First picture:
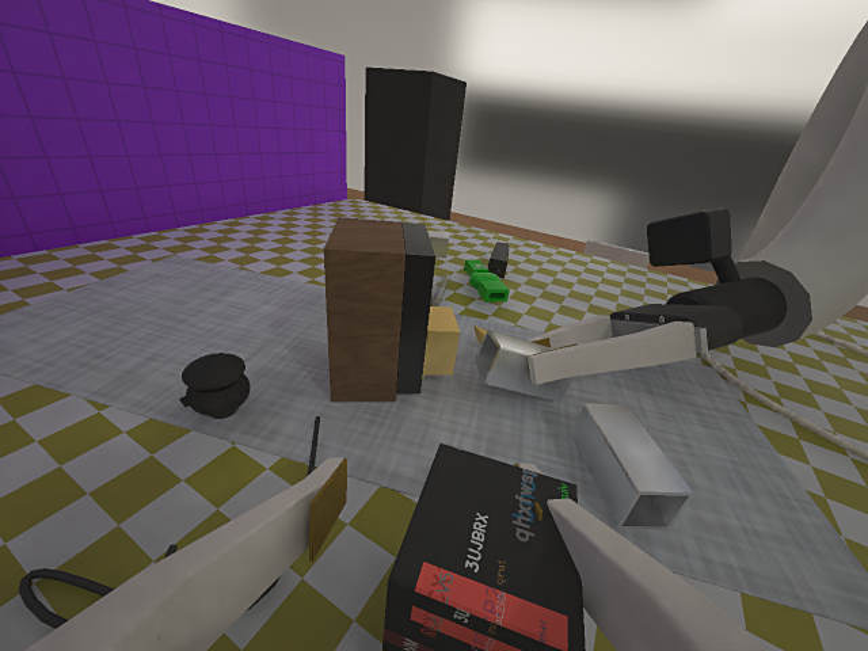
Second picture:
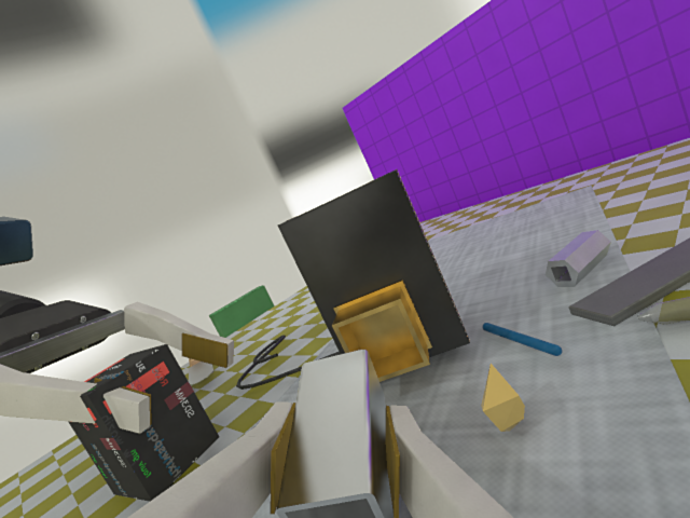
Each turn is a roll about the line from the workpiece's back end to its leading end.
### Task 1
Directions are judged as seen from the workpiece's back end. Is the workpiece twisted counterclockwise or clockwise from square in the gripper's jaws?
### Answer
counterclockwise
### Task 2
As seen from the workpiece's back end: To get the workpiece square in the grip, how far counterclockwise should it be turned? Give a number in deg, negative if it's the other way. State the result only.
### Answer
-18
